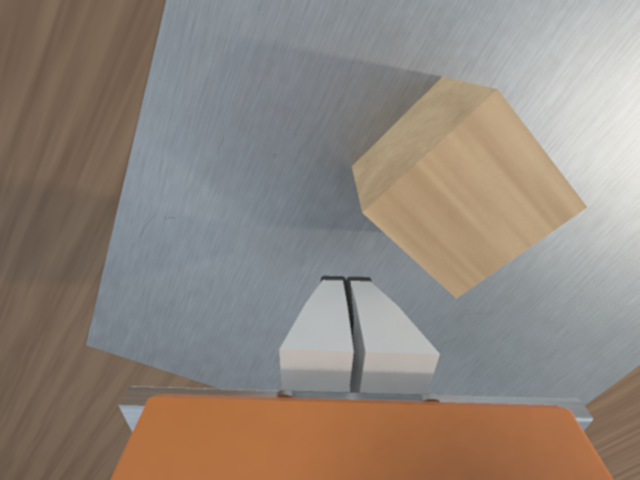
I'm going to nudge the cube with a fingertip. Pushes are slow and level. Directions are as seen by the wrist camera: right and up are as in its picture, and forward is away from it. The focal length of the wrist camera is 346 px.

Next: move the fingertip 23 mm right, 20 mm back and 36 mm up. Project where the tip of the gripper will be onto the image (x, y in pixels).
[422, 188]

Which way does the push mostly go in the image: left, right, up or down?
up

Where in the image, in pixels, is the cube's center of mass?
[449, 183]

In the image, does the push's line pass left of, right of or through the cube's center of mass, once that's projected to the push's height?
Left of it

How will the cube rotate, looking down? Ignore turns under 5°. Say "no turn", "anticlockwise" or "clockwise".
clockwise

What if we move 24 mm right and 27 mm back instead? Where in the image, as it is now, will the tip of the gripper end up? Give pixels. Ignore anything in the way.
[432, 305]

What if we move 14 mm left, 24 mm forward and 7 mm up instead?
[309, 268]
